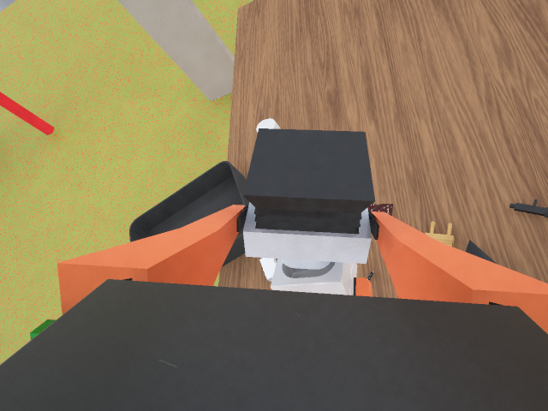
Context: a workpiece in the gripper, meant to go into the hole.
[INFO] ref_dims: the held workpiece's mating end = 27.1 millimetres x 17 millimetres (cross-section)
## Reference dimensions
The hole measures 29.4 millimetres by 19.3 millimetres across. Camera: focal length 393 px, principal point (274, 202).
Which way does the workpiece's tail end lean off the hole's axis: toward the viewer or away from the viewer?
Toward

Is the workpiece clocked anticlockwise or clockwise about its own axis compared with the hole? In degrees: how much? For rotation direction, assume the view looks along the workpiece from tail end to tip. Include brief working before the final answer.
Across its tip, its midline runs from (280, 254) to (330, 257)
Matched to the hole, that would run from (281, 252) to (330, 260)
So it's rolled about 7° anticlockwise
Final answer: Anticlockwise, 7°

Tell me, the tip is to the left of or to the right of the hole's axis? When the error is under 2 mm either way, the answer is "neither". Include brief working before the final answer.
Tip at (305, 256), hole at (308, 262)
Gap along the axis ≈ 4.7 mm
Pushed straight in, it lands at (308, 262)
Its miss has a component of 0.0 px to the right
Scale that way ≈ 1.93 px/mm
Offset = 0.0 / 1.93 = 0.0 mm
Final answer: neither

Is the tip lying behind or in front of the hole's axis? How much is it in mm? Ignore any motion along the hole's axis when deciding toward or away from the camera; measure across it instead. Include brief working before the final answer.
Tip at (305, 256), hole at (308, 262)
Gap along the axis ≈ 4.7 mm
Pushed straight in, it lands at (308, 262)
Its miss has a component of 0.0 px away from the viewer
Scale that way ≈ 1.41 px/mm
Offset = 0.0 / 1.41 = 0.0 mm
Final answer: 0.0 mm

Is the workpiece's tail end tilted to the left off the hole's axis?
No

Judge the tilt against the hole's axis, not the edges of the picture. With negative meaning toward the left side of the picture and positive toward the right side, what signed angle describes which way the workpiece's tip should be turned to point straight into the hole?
+19°
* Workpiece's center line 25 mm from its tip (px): (307, 221)
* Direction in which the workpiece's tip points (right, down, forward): [0.02, 0.75, 0.66]
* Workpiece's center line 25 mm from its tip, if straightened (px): (287, 222)
